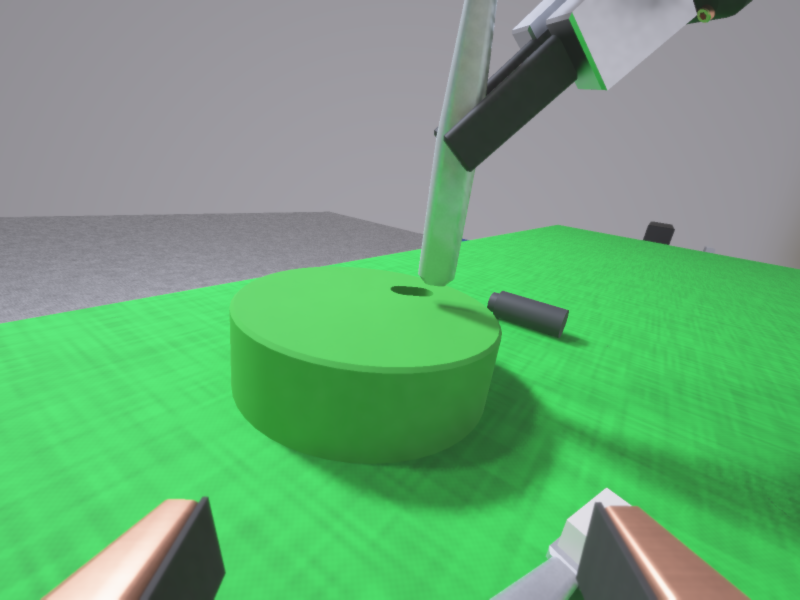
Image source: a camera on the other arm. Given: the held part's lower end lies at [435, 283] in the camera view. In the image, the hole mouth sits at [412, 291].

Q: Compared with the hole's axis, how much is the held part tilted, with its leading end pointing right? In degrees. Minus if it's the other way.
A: 1
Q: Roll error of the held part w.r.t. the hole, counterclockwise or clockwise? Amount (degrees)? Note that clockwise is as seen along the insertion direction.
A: Clockwise, 13 deg
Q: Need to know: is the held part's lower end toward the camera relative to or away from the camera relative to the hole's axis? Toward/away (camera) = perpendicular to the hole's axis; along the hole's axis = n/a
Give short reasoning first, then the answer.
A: Leading end at [435, 283], hole at [412, 291]
Gap along the axis ≈ 9.5 mm
Pushed straight in, it lands at [431, 302]
Its miss has a component of 7.9 px toward the camera
Scale that way ≈ 0.64 px/mm
Offset = 7.9 / 0.64 = 12.3 mm
So: Toward
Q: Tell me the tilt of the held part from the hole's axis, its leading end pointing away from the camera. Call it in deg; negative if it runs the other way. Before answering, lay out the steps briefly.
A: If it were straight, the held part would be seen about 74° from end-on
It's seen about 63° from end-on
Its rear end leans 74 - 63 = 11° toward the camera, so its leading end points away from the camera
So: 11
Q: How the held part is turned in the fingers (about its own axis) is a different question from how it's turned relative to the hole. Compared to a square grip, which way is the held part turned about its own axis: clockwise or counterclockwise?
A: Clockwise
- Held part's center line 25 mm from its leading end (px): [443, 232]
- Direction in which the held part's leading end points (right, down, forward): [-0.10, 0.86, 0.50]
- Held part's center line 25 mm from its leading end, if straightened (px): [444, 229]
